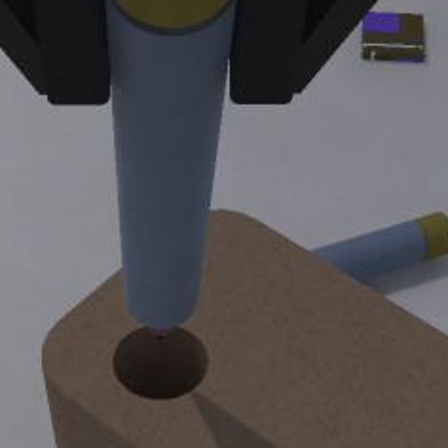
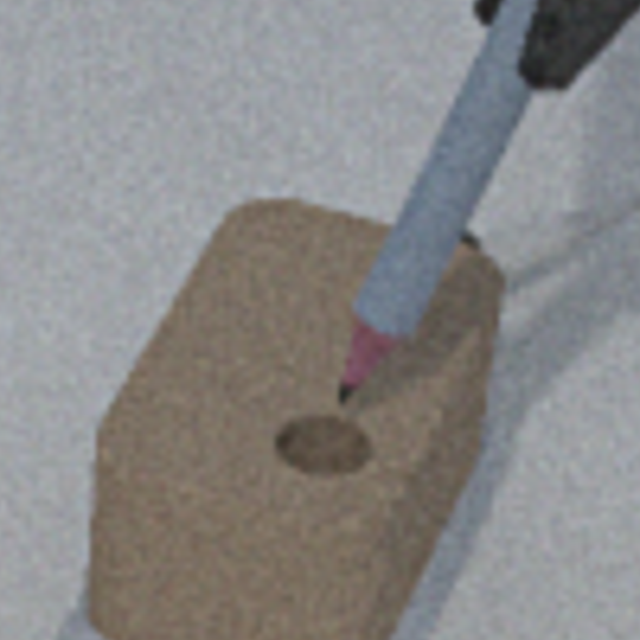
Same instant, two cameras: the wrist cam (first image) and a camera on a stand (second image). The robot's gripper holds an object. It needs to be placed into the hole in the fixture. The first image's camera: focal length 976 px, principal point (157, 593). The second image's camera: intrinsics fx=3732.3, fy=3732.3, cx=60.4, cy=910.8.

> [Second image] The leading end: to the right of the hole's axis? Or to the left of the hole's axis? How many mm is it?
1.8 mm right
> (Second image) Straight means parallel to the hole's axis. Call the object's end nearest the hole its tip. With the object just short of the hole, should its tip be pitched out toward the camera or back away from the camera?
Back away from the camera
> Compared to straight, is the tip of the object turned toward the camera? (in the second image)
Yes
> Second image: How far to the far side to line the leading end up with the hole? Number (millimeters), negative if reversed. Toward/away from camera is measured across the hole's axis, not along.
-0.9
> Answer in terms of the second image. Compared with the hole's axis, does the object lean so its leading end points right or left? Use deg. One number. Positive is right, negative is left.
-18
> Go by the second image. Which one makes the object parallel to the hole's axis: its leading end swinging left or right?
Right
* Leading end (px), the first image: (160, 336)
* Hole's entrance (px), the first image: (160, 361)
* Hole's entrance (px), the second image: (323, 445)
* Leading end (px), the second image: (340, 403)
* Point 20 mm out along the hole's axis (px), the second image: (335, 347)
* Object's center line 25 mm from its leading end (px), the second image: (406, 272)
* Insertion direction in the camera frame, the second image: [-0.04, 0.68, 0.73]
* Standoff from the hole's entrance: 8.3 mm
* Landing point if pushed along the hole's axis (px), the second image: (335, 443)
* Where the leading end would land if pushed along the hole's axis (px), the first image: (160, 371)
